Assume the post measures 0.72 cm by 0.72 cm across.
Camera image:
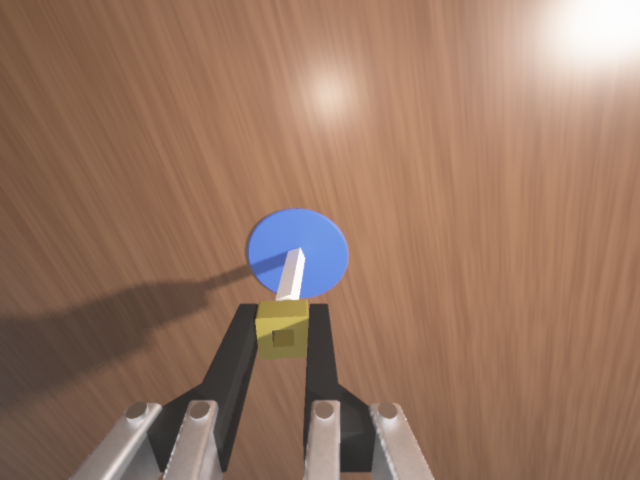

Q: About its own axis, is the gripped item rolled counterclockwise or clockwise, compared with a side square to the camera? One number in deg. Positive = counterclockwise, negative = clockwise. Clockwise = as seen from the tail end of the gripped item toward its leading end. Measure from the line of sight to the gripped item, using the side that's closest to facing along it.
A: +5
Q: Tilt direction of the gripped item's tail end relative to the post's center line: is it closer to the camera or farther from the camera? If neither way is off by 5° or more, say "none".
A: none
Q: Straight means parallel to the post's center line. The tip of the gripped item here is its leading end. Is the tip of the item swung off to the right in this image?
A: No.
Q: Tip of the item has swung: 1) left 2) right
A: 1
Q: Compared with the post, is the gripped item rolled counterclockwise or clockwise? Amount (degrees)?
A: 20° clockwise
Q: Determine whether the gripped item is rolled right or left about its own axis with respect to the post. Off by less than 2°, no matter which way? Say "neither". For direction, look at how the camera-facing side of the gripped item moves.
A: right
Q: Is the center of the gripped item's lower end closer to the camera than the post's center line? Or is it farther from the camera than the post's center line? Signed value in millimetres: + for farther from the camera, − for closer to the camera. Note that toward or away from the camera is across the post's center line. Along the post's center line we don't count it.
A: -0.6
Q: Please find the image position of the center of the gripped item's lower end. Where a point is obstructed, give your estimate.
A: (284, 319)
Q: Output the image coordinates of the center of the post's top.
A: (286, 304)
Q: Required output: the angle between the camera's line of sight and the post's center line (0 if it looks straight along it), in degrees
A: 38
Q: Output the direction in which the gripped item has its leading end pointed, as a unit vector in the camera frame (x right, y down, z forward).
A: [-0.07, -0.40, 0.92]
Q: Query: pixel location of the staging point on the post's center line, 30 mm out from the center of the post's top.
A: (274, 359)
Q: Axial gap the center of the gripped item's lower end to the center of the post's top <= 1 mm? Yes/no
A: no
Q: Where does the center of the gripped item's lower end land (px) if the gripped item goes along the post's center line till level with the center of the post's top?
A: (287, 303)
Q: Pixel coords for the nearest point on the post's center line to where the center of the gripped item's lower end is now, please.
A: (282, 320)
